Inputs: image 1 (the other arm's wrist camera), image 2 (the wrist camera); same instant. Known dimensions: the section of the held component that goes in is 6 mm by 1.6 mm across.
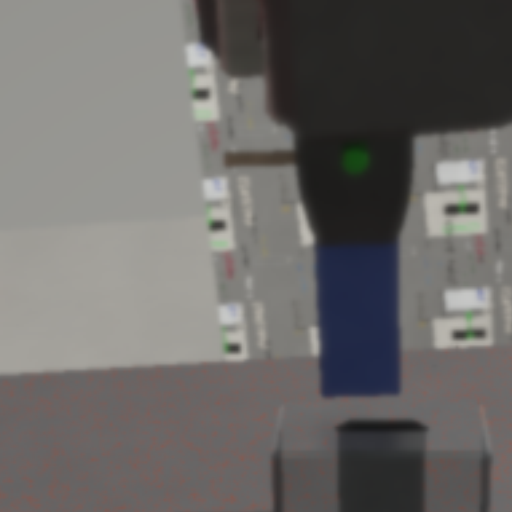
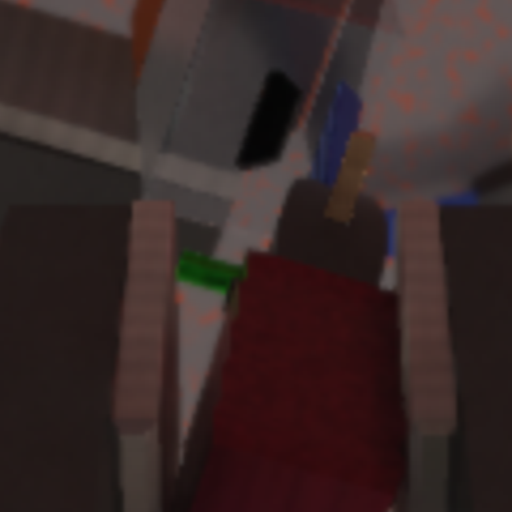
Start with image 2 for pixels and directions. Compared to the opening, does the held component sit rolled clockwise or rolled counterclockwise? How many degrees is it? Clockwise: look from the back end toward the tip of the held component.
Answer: counterclockwise, 2°
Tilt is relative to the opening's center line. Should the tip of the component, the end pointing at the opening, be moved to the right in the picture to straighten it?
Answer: No
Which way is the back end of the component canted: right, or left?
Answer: It's canted left.
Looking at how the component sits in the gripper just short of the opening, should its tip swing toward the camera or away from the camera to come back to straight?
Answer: Its tip should swing 6° toward the camera.
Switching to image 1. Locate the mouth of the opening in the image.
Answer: (381, 425)
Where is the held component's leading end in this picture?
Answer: (360, 391)
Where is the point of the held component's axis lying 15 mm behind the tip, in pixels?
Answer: (355, 201)
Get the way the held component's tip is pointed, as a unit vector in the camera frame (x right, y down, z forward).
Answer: [0.02, 0.80, 0.60]
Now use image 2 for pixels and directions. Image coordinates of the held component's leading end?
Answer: (339, 126)
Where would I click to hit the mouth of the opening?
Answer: (271, 123)
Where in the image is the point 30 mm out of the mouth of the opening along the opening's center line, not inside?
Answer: (321, 434)
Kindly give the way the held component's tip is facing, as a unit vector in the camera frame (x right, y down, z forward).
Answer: [0.10, -0.51, 0.85]
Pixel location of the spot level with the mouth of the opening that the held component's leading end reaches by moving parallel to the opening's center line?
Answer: (336, 114)
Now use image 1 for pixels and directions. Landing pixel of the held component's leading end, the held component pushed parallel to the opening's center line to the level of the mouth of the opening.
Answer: (360, 409)
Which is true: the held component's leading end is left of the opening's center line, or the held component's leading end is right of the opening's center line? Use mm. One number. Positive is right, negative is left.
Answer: -1.5
